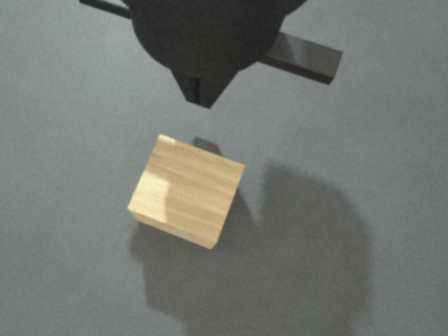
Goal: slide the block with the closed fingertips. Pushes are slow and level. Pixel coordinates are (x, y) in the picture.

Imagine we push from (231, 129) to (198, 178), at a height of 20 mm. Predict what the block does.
It slides along with almost no turn.
